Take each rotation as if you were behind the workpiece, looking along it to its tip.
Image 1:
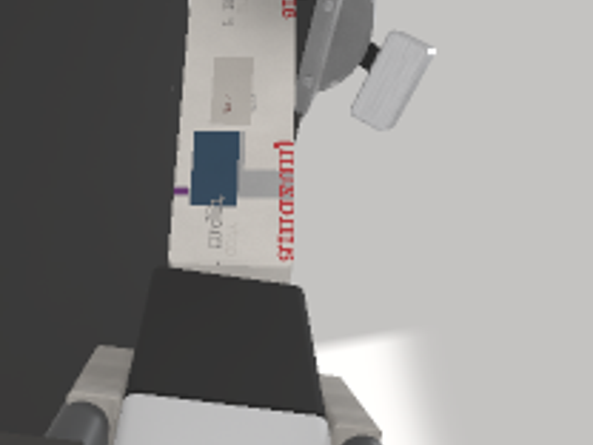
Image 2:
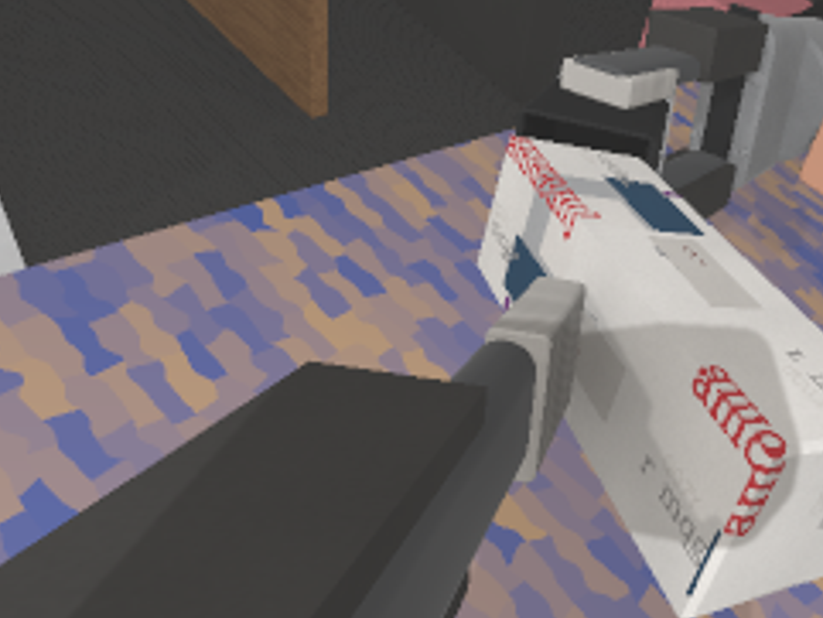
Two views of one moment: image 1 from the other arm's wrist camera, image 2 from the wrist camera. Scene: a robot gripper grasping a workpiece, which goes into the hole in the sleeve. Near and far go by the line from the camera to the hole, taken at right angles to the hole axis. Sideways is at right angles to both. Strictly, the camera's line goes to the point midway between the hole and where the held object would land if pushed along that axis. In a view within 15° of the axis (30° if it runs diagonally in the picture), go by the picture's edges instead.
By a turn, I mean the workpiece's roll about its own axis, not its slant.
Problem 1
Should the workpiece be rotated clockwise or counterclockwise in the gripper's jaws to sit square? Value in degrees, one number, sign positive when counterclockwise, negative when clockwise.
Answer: 13
